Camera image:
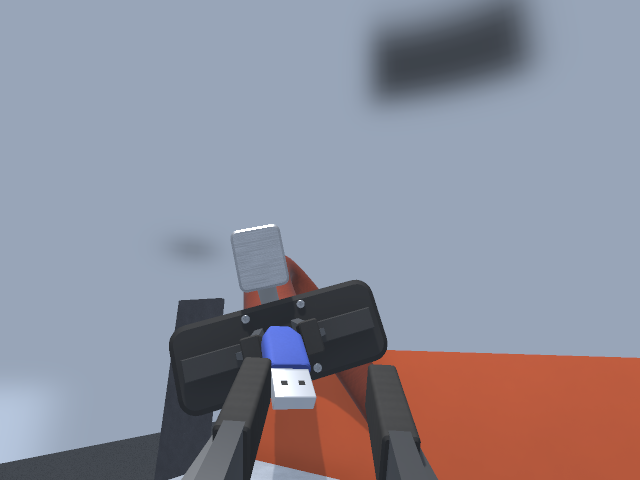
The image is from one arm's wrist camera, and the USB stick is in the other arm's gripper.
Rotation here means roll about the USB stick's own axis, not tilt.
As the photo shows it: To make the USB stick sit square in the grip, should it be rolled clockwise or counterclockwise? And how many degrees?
counterclockwise, 21°
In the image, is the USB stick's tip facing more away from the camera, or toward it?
toward
